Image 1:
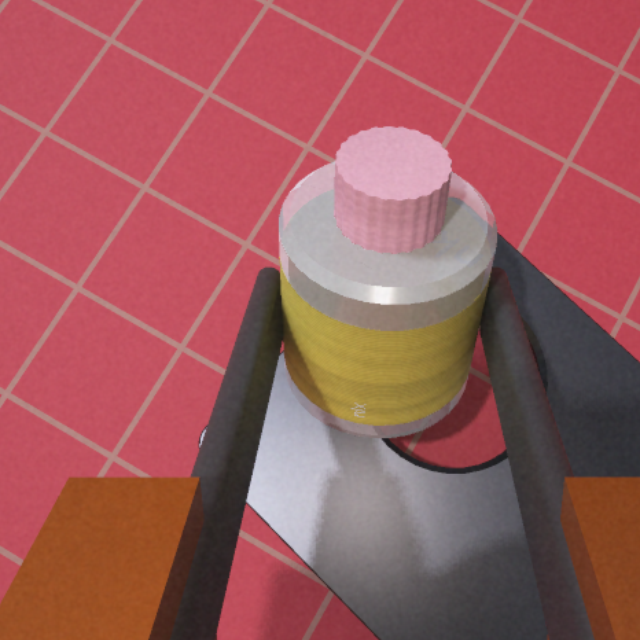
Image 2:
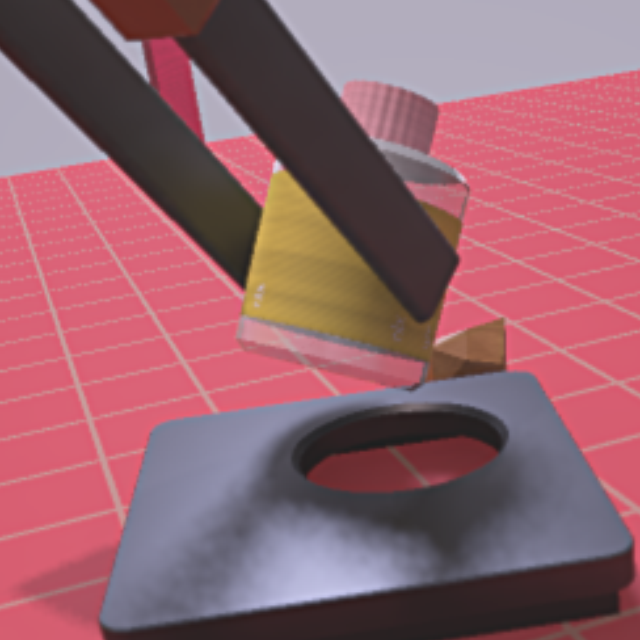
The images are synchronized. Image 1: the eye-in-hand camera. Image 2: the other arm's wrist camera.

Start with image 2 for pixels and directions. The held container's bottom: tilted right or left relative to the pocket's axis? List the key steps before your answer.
Bottom at (328, 371)
50 mm back along its center line: (385, 126)
If it were straight, that would be at (288, 115)
The difference has a component of 95.9 px right
At about 5.21 px/mm, that's 95.9 / 5.21 = 18.4 mm
Its back end leans asin(18.4 / 50) = 22° that way, so its bottom points left
So: left

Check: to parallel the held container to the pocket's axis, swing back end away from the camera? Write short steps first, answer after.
If it were straight, the held container would be seen about 71° from end-on
It's seen about 91° from end-on
Its back end leans 91 - 71 = 20° away from the camera, so its bottom points towards the camera
So: no

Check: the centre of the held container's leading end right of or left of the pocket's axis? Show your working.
Bottom at (328, 371), pocket at (399, 443)
Gap along the axis ≈ 12.3 mm
Pushed straight in, it lands at (336, 427)
Its miss has a component of 60.0 px left
Scale that way ≈ 4.92 px/mm
Offset = 60.0 / 4.92 = 12.2 mm
So: left

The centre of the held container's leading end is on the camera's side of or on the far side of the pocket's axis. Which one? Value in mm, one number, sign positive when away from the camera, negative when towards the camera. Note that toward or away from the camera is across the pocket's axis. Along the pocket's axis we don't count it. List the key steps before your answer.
Bottom at (328, 371), pocket at (399, 443)
Gap along the axis ≈ 12.3 mm
Pushed straight in, it lands at (336, 427)
Its miss has a component of 24.7 px away from the camera
Scale that way ≈ 1.88 px/mm
Offset = 24.7 / 1.88 = 13.1 mm
So: 13.1
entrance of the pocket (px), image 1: (453, 377)
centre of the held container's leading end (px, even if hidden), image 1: (376, 366)
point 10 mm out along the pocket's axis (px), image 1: (458, 371)
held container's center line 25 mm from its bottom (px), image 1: (383, 286)
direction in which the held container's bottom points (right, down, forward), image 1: [-0.06, 0.67, 0.74]
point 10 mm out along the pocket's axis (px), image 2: (393, 396)
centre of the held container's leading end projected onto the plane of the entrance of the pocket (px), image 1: (375, 374)

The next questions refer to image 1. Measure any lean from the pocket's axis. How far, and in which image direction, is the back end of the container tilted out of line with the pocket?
2° to the right
